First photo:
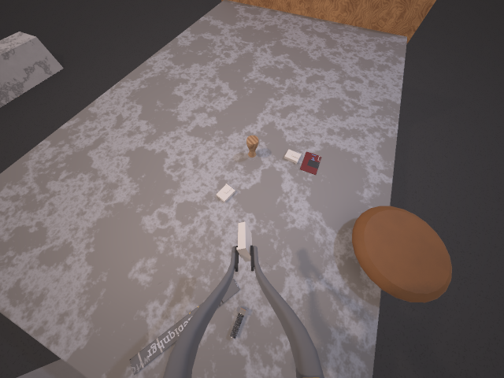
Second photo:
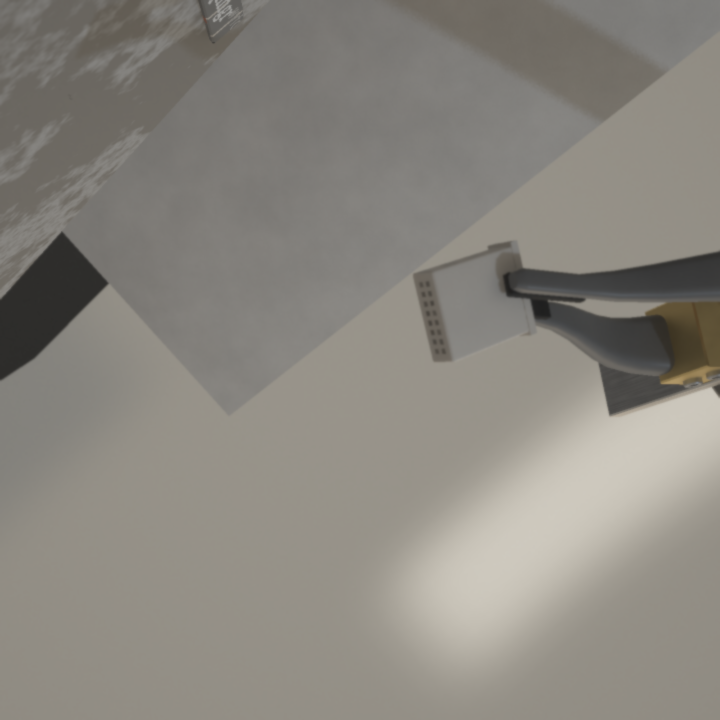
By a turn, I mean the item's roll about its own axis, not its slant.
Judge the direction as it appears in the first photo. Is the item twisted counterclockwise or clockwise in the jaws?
counterclockwise
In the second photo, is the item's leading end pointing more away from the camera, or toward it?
toward
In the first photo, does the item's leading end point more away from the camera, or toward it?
away
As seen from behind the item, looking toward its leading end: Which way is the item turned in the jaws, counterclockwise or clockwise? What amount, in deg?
17 degrees counterclockwise
